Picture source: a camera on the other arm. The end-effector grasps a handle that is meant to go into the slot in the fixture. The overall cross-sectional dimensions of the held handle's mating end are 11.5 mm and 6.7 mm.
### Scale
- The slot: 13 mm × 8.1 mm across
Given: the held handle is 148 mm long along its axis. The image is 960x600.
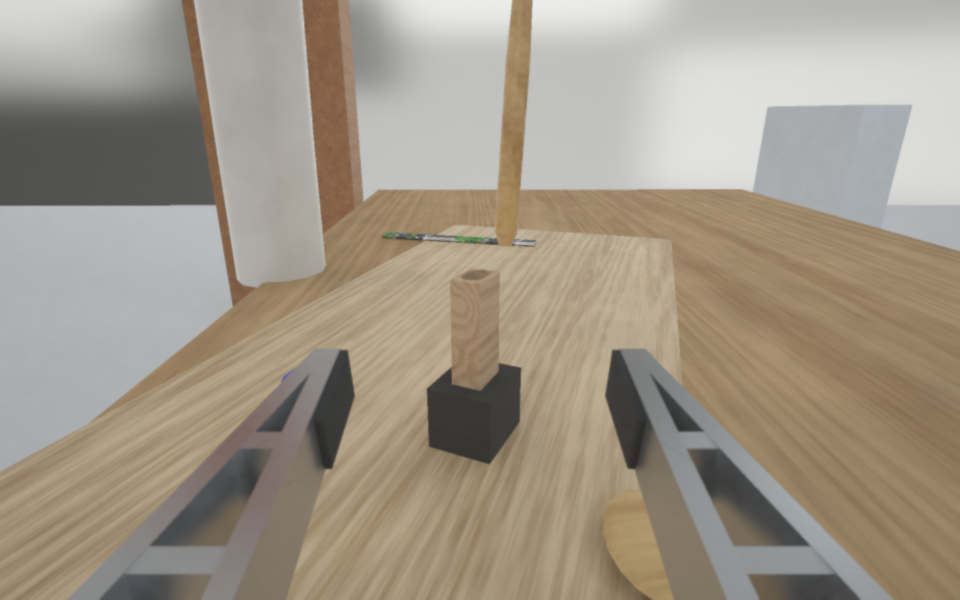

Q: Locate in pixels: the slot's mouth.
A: x=475, y=274
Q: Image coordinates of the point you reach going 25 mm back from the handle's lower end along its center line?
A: x=510, y=163
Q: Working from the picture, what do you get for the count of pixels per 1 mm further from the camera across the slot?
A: 0.9
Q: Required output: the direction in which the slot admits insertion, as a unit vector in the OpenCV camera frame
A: [0.00, 0.94, 0.34]
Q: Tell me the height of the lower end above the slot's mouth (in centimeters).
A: 1.3
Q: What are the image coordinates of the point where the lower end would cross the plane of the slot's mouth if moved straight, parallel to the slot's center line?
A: x=504, y=281
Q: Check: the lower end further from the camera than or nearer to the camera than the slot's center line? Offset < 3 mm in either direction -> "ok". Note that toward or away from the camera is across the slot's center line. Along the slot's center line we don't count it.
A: Nearer
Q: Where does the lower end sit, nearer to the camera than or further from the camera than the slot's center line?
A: Nearer
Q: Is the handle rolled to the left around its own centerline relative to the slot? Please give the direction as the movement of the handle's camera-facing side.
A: No
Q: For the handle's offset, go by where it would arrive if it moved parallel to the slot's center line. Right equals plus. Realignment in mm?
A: -10 mm
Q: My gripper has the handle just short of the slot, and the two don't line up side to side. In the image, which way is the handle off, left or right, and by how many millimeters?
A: Right, 10 mm
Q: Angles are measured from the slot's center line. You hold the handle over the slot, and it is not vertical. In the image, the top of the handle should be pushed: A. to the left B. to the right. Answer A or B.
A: A
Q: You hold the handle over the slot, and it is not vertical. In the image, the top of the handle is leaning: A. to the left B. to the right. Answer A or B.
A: B
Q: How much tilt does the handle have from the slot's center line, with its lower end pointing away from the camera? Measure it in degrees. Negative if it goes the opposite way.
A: -2
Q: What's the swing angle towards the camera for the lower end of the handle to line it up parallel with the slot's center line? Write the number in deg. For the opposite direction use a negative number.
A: -2
